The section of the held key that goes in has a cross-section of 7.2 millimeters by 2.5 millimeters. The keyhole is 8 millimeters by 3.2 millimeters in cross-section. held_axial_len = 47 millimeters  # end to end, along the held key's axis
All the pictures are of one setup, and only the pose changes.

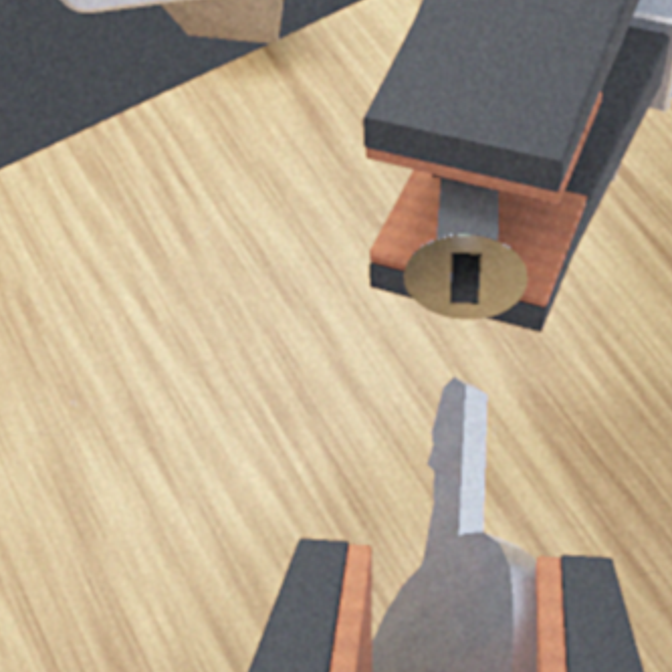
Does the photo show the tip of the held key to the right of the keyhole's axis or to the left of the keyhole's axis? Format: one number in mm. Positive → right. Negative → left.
0
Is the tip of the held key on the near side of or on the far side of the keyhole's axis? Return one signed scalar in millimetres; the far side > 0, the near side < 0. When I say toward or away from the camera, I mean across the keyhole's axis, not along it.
4
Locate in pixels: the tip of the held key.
[458, 386]

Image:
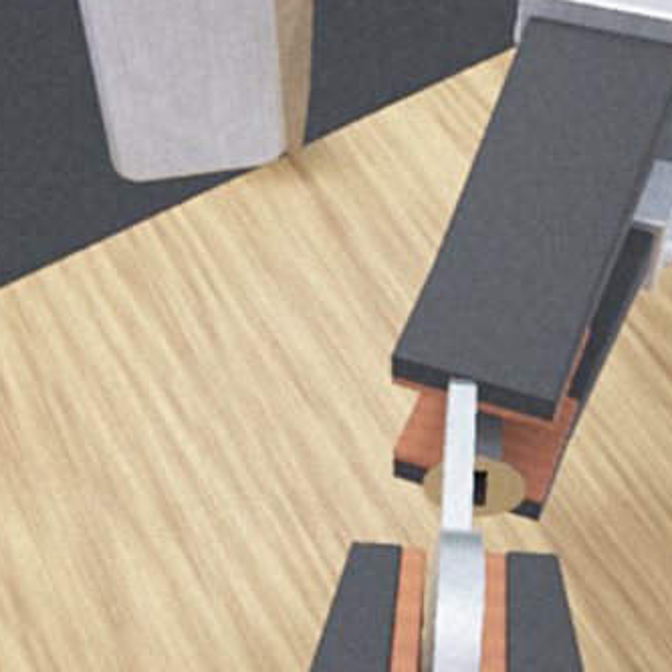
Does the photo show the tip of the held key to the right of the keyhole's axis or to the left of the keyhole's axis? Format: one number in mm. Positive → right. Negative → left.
-2
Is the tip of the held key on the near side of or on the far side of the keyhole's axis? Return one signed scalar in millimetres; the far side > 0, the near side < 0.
-32
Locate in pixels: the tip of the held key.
[461, 386]

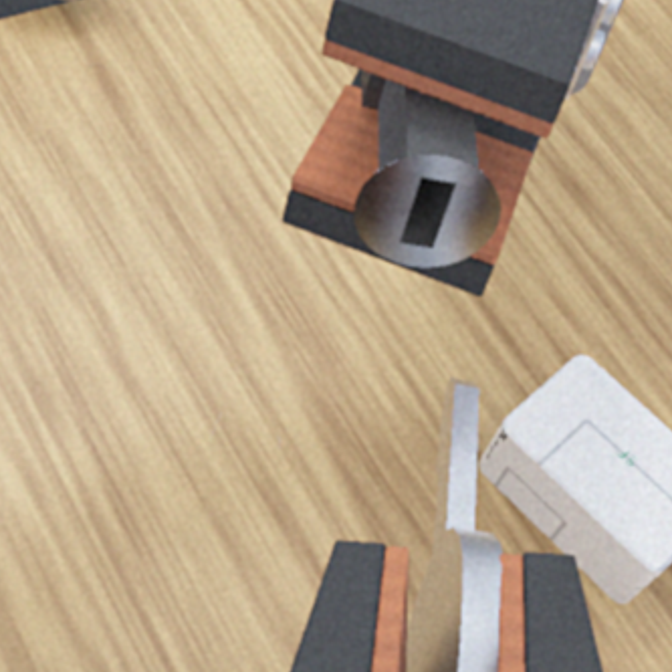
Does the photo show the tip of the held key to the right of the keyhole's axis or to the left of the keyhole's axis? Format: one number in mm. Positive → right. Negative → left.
2
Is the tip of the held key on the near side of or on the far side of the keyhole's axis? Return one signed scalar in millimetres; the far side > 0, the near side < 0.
24
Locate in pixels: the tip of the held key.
[459, 386]

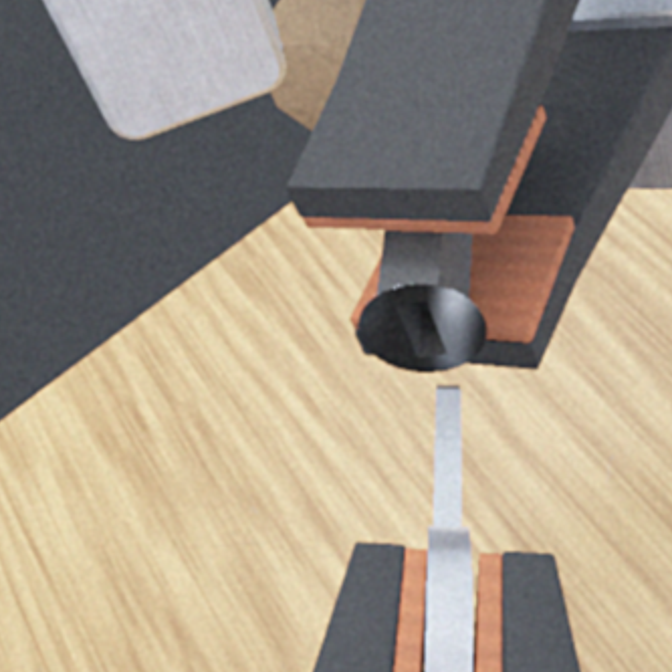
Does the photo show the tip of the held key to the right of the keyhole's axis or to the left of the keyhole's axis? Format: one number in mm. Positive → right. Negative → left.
3
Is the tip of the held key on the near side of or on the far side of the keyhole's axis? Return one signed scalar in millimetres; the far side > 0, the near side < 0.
7
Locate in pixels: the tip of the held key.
[447, 391]
